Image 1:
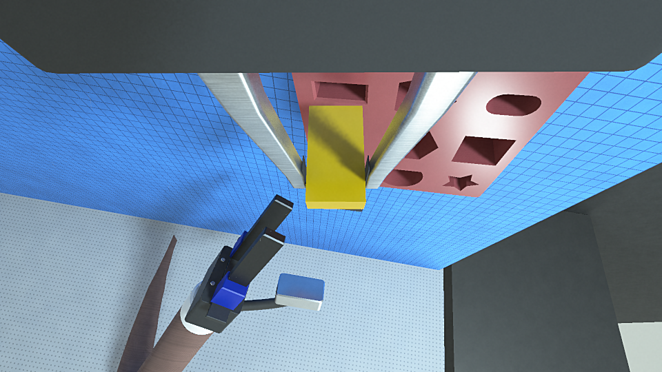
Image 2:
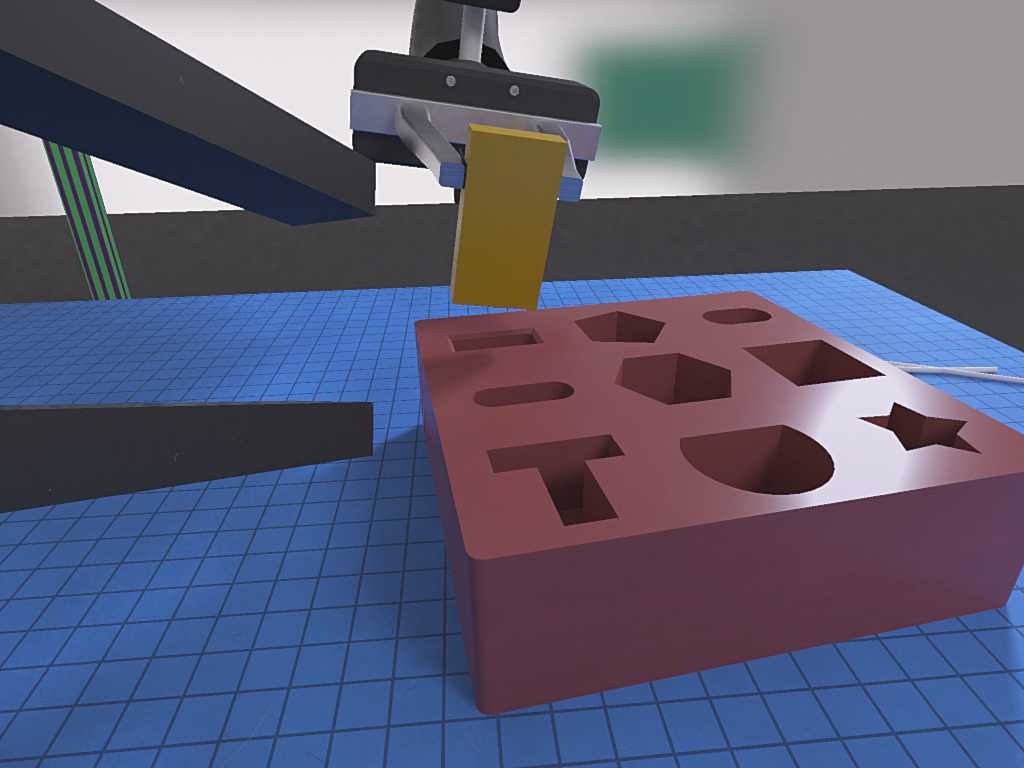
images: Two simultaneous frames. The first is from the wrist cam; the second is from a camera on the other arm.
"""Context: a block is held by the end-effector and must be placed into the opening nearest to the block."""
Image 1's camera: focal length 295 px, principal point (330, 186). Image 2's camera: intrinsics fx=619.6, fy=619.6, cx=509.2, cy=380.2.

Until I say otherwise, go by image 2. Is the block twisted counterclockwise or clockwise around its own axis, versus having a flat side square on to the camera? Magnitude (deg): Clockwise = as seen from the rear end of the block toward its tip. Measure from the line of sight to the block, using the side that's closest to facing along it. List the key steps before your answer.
Across its tip, its midline runs from (451, 296) to (533, 303)
Square to the camera, that would run from (451, 293) to (534, 306)
So it's rolled about 11° counterclockwise
Answer: Counterclockwise, 11 deg

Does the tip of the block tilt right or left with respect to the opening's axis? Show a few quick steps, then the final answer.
Tip at (492, 300)
50 mm back along its center line: (510, 180)
If it were straight, that would be at (489, 176)
The difference has a component of 21.1 px right
At about 2.6 px/mm, that's 21.1 / 2.6 = 8.1 mm
Its rear end leans asin(8.1 / 50) = 9° that way, so its tip points left
Answer: Left

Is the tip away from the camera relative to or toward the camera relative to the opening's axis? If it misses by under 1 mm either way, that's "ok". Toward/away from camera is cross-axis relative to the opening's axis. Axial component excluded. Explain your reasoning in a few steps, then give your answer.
Image 2: tip at (492, 300), opening at (494, 339)
Image 1: tip at (335, 112), opening at (339, 93)
Let g be the gap along the axis, d the offset away from image 2's camera, and s the offset to the right in image 2
s ≈ -0.3 mm
In image 2 it looks 16.5 mm out along the axis: 0.93 g + 0.37 d = 16.5
In image 1 it looks 12.7 mm out along the axis: 0.72 g - 0.7 d = 12.7
Solving: g = 17.7 mm, d = 0.1 mm
Answer: ok

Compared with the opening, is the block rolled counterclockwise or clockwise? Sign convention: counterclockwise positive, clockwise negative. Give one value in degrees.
-3

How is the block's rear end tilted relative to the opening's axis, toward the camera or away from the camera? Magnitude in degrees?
Toward, 5 deg

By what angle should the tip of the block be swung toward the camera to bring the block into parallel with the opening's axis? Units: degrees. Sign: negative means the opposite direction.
5
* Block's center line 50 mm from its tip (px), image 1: (335, 179)
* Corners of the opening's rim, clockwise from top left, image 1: (313, 83), (365, 86), (364, 102), (316, 99)
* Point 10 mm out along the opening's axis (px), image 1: (337, 103)
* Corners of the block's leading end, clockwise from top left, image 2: (450, 290), (530, 296), (536, 310), (452, 304)
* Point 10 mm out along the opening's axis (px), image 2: (494, 317)
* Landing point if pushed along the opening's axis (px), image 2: (494, 339)
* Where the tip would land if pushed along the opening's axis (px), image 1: (339, 93)

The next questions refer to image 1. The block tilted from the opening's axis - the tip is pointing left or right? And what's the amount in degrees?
Left, 9 deg

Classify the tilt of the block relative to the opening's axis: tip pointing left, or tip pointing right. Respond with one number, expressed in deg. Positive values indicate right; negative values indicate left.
-9
